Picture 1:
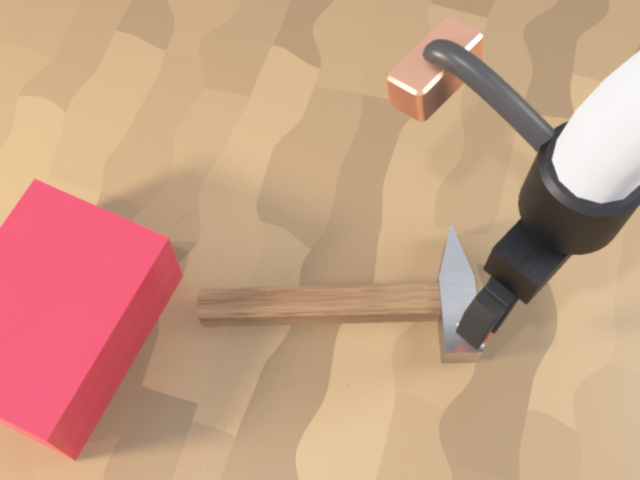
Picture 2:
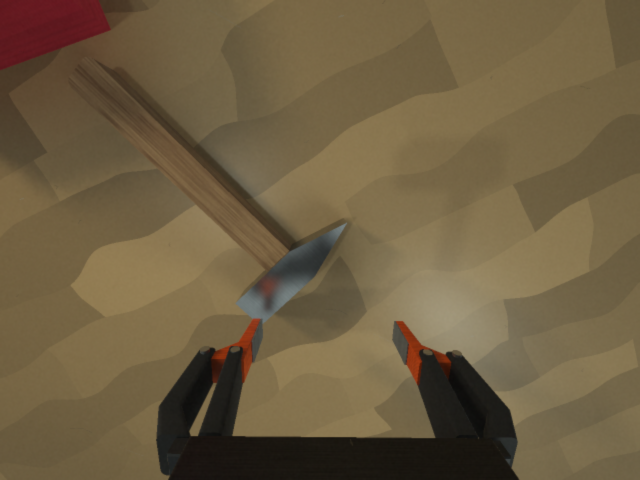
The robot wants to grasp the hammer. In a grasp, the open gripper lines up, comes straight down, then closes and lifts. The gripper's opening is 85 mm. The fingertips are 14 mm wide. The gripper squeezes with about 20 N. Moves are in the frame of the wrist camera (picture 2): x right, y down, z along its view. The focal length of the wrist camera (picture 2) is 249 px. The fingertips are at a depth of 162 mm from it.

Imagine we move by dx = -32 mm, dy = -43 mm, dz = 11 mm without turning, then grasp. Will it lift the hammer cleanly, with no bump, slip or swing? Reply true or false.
true
